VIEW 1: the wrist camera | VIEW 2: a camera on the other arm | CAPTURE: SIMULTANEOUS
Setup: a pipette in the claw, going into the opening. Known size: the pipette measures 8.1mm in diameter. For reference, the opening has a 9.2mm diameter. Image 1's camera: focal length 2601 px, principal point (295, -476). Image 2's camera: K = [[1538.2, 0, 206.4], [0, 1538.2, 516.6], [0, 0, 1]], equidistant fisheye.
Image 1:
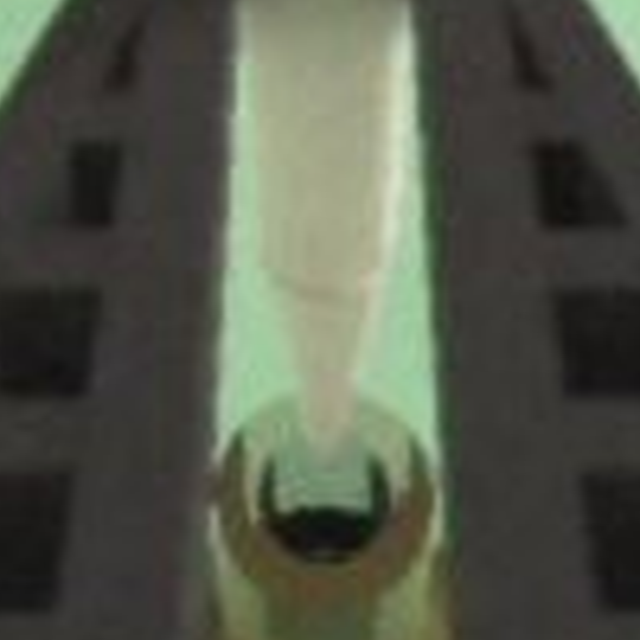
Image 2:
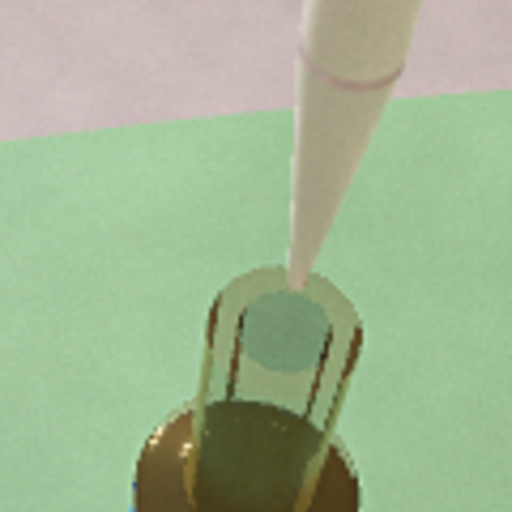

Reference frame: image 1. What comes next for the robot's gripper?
It's lined up and straight, so push it straight in.
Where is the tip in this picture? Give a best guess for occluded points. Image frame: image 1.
(323, 448)
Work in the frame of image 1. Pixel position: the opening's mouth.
(323, 495)
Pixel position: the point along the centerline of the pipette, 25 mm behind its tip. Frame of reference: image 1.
(324, 289)
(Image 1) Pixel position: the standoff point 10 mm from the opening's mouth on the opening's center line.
(323, 440)
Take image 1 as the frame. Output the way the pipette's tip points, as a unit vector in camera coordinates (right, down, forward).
[0.01, 0.64, 0.77]
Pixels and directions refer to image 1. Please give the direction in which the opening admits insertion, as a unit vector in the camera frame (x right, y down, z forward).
[0.01, 0.64, 0.76]
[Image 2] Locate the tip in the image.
(296, 283)
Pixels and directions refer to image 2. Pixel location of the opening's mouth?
(285, 331)
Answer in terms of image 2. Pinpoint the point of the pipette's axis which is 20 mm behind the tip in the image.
(327, 153)
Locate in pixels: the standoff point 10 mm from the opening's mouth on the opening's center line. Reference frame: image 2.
(297, 276)
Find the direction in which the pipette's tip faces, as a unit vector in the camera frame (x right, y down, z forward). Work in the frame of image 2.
[-0.08, 0.40, 0.91]
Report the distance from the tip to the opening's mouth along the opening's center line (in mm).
9
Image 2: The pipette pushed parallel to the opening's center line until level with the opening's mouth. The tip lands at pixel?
(285, 331)
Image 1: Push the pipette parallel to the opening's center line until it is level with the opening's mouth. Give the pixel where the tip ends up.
(323, 495)
